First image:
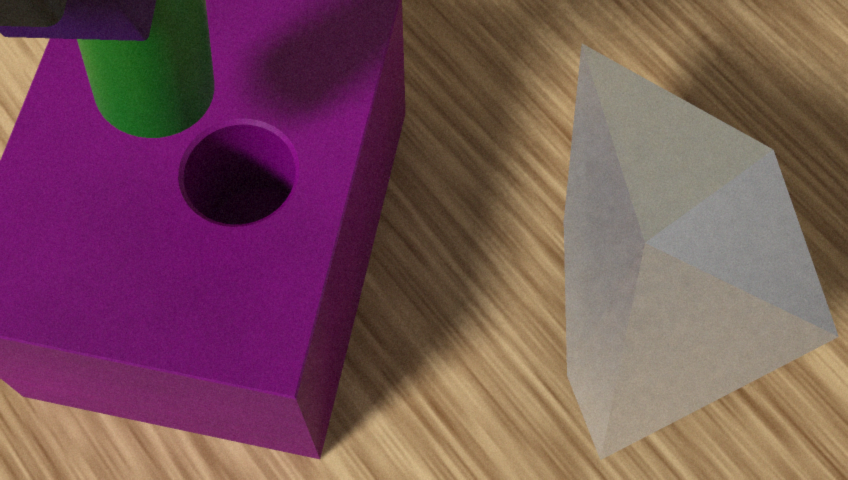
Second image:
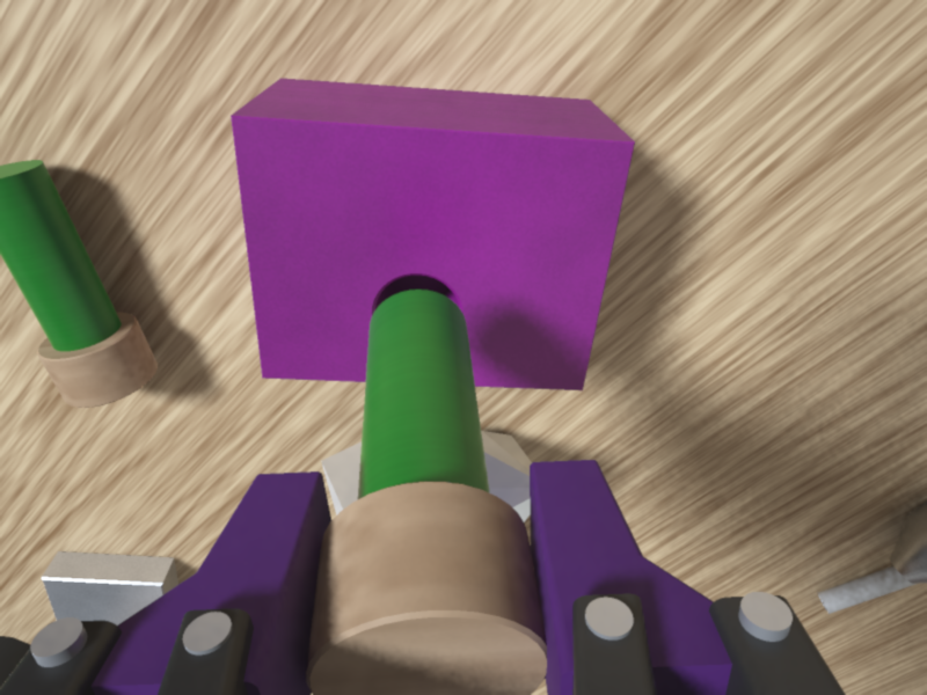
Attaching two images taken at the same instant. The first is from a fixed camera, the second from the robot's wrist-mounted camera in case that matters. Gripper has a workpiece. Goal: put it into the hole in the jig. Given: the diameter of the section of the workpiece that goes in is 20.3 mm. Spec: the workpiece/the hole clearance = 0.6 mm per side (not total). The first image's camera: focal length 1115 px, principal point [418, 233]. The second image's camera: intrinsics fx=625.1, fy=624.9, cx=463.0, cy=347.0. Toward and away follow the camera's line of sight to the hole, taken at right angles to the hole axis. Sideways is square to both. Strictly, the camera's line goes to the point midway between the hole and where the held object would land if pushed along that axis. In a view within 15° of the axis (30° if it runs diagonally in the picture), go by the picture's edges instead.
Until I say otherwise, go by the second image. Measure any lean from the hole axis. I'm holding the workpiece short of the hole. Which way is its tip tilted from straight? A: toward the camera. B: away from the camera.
A
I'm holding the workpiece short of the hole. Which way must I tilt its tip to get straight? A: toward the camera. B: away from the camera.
B
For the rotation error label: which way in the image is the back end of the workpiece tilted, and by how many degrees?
Right, 3°
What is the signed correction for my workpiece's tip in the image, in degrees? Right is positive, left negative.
3°
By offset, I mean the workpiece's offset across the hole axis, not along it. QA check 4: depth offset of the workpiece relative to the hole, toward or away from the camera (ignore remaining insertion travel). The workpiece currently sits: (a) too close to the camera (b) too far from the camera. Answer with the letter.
a
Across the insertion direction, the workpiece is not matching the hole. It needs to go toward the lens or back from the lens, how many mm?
Back from the lens, 11 mm.
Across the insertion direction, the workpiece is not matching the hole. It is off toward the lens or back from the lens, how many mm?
Toward the lens, 11 mm.
